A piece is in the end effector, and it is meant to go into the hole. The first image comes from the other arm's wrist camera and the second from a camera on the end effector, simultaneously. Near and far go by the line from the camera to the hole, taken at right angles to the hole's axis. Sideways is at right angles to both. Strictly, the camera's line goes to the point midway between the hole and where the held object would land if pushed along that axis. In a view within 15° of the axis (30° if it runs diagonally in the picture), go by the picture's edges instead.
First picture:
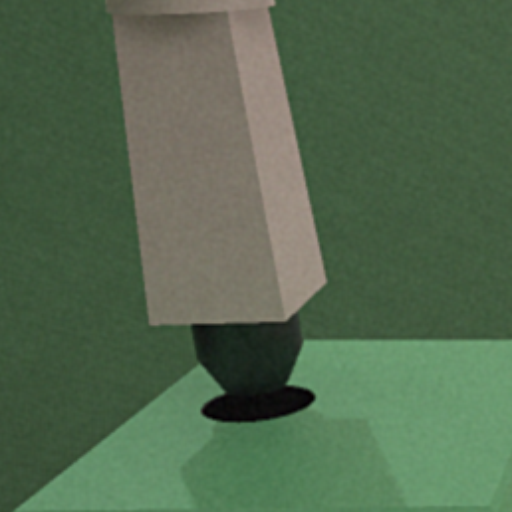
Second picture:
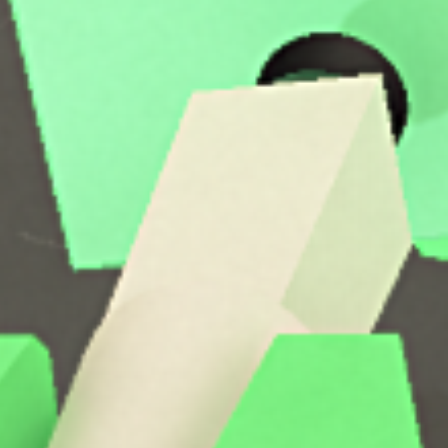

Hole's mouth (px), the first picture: [259, 403]
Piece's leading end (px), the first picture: [256, 384]
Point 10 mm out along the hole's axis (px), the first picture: [244, 282]
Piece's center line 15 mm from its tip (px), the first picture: [225, 200]
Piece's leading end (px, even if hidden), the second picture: [327, 114]
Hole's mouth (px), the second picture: [331, 103]
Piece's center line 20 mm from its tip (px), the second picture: [251, 290]
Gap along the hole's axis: 1.7 mm
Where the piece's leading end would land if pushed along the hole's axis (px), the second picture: [334, 102]
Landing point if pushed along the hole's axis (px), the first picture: [258, 403]
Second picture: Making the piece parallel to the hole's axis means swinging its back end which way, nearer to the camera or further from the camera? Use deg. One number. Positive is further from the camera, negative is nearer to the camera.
0
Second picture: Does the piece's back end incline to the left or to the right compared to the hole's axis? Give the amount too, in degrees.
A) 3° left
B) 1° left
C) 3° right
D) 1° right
C
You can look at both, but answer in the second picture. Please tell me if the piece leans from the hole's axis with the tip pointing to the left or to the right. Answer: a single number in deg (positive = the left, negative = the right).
3
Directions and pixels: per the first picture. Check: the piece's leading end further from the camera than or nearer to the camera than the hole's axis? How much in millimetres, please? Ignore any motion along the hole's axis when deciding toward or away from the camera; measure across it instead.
Nearer, 0.1 mm
